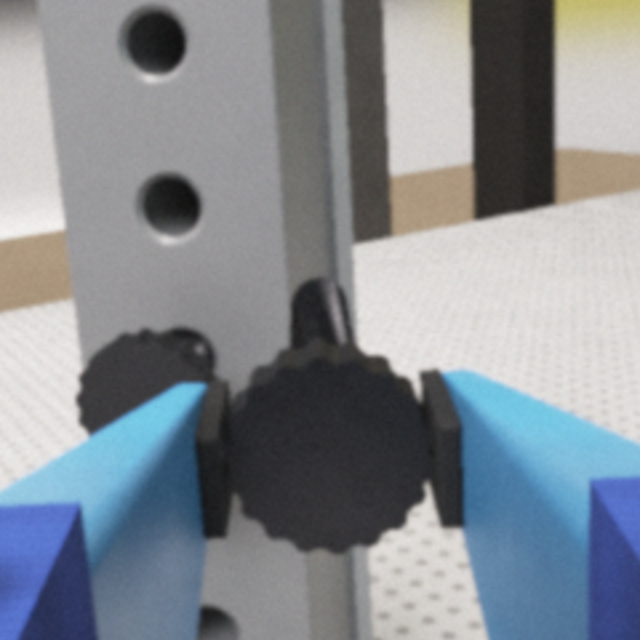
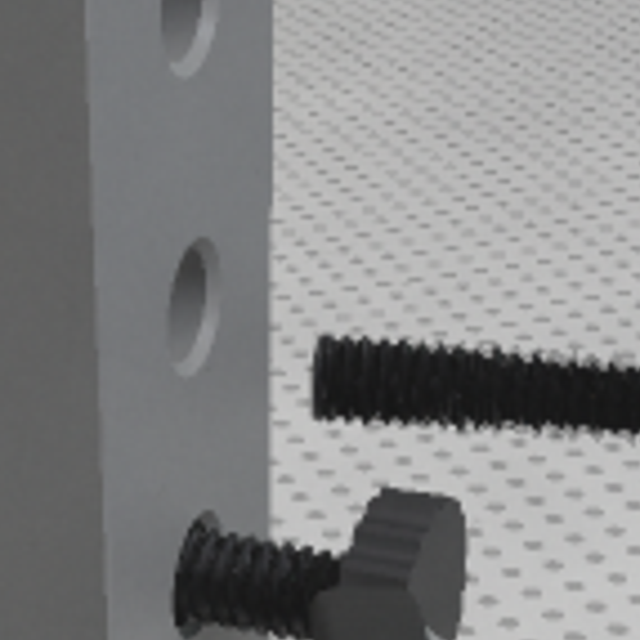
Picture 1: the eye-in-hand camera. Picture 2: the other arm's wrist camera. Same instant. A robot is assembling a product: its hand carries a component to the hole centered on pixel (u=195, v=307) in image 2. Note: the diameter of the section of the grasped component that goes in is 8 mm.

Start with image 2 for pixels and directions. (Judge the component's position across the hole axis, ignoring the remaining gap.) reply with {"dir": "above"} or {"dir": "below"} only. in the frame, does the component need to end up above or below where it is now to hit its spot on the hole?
{"dir": "above"}
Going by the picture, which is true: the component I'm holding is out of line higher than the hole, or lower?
lower
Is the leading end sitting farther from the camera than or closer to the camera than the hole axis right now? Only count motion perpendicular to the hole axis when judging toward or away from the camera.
Farther
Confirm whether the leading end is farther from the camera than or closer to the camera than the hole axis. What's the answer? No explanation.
Farther
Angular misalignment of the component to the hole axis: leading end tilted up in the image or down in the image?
Down
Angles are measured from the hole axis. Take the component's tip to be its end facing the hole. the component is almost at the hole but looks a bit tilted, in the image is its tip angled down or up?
its tip is angled down.
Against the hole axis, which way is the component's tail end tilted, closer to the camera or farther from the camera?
Farther
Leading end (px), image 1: [319, 303]
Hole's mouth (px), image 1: [170, 208]
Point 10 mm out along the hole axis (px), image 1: [148, 222]
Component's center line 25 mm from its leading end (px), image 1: [322, 359]
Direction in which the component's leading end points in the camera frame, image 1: [0.06, -0.25, 0.97]
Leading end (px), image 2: [317, 377]
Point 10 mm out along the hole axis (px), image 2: [319, 324]
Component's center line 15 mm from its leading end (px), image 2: [492, 389]
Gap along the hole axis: 0.24 cm
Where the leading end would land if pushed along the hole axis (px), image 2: [291, 373]
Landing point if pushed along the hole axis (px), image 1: [321, 299]
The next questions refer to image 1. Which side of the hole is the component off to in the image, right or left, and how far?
Right, 22.2 mm
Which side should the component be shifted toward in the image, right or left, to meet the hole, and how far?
Left, 22.2 mm
